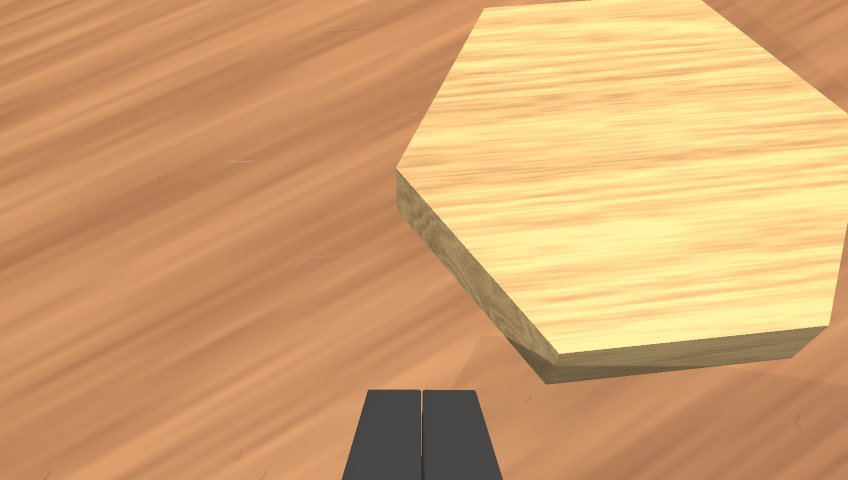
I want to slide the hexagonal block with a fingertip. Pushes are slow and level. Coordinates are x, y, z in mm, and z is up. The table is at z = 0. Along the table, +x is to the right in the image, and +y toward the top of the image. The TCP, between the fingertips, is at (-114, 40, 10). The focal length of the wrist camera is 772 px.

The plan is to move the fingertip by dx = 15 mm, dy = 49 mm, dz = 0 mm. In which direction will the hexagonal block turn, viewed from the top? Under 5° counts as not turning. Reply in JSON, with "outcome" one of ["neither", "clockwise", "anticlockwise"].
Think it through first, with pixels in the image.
The push goes from (421, 457) to (504, 185).
In the image, it goes mostly up.
The center of mass is at (626, 169). Projected to the push's height, it's at (629, 160).
The push's line passes left of the center of mass.
Pushing up, left of the center of mass, turns it clockwise.
Answer: {"outcome": "clockwise"}
